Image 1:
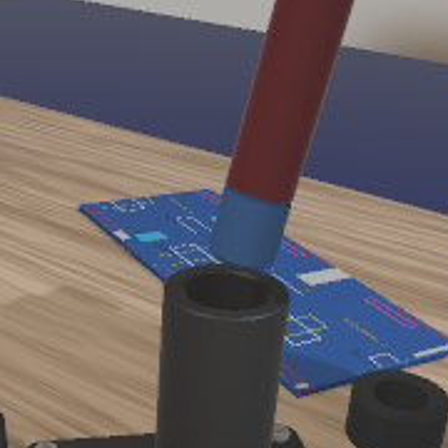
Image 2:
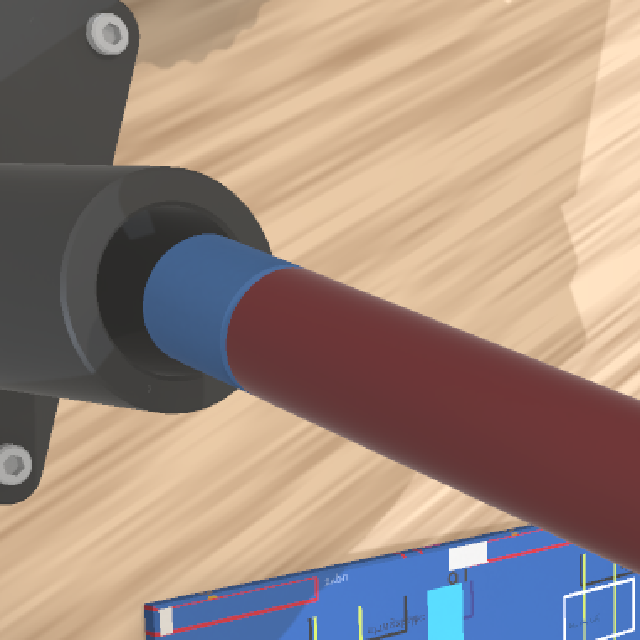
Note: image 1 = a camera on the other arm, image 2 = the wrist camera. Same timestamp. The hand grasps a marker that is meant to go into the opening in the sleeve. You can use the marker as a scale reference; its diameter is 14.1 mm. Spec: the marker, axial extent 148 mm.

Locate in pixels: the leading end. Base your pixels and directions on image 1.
(239,258)
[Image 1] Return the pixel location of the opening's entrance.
(226,289)
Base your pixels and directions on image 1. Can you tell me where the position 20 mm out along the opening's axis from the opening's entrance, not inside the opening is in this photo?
(234,200)
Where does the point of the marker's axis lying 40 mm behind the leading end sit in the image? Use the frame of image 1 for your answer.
(296,63)
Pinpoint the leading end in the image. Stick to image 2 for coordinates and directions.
(197,297)
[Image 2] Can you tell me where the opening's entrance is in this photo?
(178,292)
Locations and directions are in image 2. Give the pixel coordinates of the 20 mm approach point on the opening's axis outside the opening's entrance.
(297,302)
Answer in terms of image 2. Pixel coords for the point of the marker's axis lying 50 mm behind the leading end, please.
(531,440)
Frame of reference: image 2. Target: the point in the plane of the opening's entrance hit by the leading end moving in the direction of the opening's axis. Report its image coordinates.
(148,292)
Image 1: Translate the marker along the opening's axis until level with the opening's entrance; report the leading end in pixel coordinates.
(236,296)
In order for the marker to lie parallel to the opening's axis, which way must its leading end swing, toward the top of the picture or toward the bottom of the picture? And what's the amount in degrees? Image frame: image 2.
down, 12°
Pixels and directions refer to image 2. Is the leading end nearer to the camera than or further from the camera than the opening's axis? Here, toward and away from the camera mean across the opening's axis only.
nearer
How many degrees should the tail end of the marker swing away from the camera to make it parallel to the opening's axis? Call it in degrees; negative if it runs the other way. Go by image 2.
0
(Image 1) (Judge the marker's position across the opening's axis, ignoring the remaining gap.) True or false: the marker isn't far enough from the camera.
True
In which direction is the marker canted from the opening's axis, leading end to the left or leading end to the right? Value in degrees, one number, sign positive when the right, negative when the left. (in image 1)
-10
